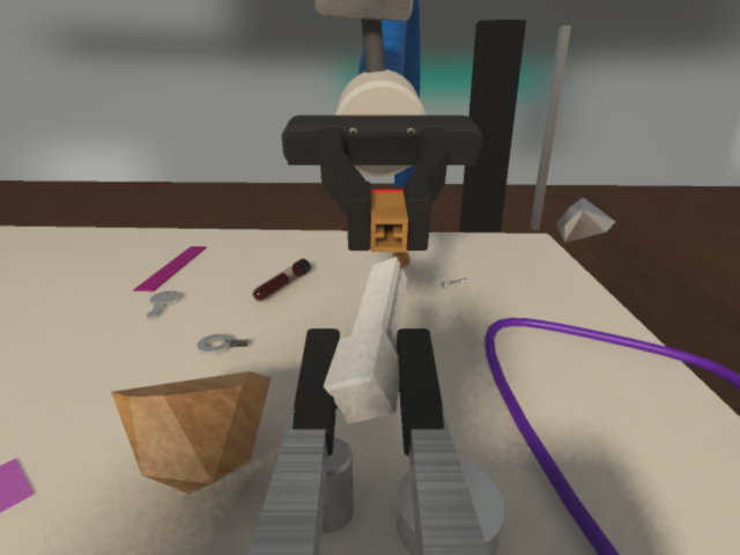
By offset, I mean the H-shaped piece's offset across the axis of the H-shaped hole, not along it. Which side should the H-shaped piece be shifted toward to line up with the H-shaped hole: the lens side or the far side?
the lens side
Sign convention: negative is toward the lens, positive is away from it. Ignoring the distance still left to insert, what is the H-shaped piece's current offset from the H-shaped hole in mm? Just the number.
4.2
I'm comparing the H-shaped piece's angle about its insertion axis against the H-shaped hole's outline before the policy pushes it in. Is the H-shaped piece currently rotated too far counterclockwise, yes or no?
Yes.
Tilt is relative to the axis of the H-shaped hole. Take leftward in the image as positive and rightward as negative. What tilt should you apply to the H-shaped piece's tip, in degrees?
9°
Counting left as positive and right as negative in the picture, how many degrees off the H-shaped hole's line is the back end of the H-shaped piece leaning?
9°
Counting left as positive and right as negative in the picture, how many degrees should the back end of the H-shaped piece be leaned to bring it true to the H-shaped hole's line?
-9°
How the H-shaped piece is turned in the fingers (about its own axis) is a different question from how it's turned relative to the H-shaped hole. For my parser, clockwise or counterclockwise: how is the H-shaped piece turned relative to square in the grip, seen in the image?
counterclockwise
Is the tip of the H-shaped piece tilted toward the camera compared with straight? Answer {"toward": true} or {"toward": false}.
{"toward": false}
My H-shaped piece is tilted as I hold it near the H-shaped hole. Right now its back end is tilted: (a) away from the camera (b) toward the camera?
b
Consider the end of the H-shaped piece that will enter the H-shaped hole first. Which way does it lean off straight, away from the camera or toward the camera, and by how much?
Away from the camera, 4°
